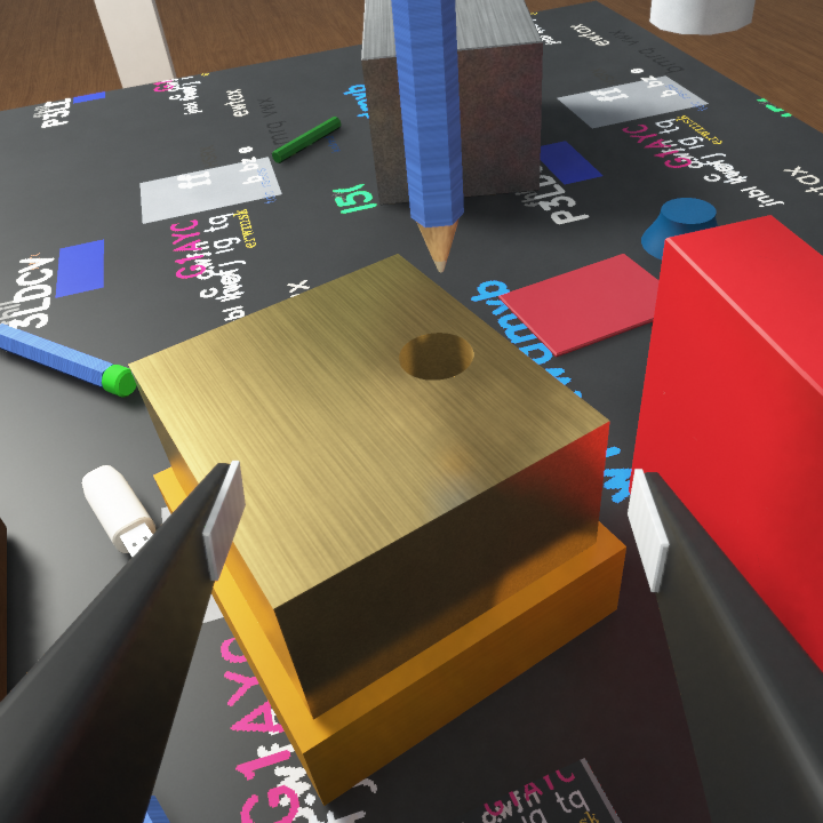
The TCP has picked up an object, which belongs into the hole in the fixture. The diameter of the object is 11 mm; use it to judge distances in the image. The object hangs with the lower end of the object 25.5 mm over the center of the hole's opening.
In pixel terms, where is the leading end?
[441, 271]
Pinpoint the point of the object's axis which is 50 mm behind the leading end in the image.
[425, 28]
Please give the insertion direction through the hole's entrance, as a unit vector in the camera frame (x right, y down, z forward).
[0.08, 0.74, 0.67]
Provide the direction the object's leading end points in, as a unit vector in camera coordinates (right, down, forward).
[0.08, 0.74, 0.67]
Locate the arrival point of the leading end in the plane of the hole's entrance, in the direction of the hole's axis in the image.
[447, 361]
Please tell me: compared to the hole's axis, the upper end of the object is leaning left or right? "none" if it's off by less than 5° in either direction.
none
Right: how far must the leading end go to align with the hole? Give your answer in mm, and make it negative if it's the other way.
-2.7
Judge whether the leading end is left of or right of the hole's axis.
Right
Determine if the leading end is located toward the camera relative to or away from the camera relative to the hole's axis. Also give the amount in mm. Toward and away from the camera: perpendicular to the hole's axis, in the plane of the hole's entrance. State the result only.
Toward, 2.5 mm
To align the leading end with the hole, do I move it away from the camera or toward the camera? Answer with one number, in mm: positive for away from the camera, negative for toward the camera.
2.5
